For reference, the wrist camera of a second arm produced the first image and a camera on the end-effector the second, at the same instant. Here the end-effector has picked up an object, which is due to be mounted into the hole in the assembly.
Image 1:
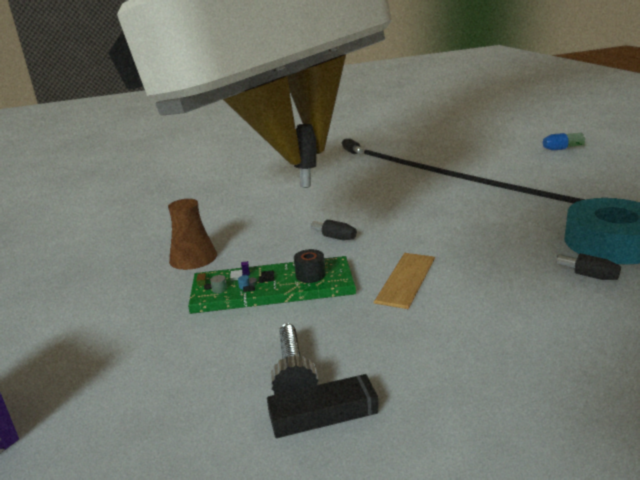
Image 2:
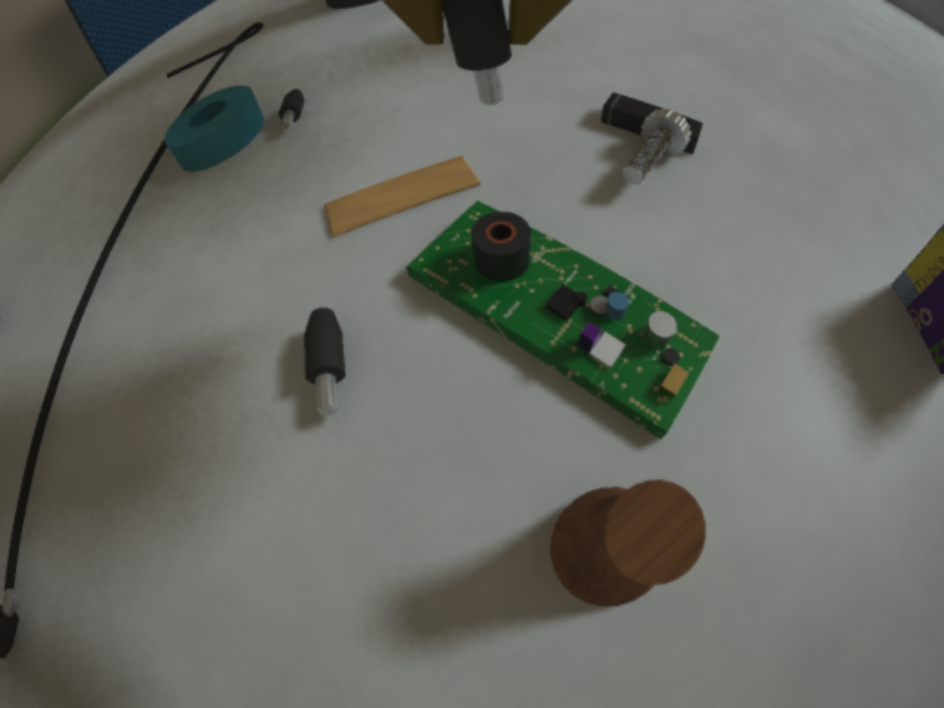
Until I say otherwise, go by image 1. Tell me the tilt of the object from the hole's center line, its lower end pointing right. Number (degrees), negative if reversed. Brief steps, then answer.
Lower end at (305,187)
30 mm back along its center line: (304,128)
If it were straight, that would be at (300,129)
The difference has a component of 4.1 px right
At about 2.05 px/mm, that's 4.1 / 2.05 = 2.0 mm
Its upper end leans asin(2.0 / 30) = 4° that way, so its lower end points left
So: -4
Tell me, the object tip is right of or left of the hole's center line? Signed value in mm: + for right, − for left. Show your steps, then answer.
Lower end at (305,187), hole at (308,256)
Gap along the axis ≈ 40.6 mm
Pushed straight in, it lands at (311,257)
Its miss has a component of 3.0 px right
Scale that way ≈ 1.85 px/mm
Offset = 3.0 / 1.85 = 1.6 mm
So: 1.6
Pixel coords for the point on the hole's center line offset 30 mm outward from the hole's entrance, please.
(304,205)
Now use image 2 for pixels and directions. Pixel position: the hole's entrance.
(500,232)
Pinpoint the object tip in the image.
(492,101)
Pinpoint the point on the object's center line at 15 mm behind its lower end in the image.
(480,41)
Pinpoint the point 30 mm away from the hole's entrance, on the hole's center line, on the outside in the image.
(496,144)
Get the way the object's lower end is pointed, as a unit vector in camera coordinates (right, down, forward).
[0.19, 0.44, 0.88]
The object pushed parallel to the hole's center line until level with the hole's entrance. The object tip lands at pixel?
(499,226)
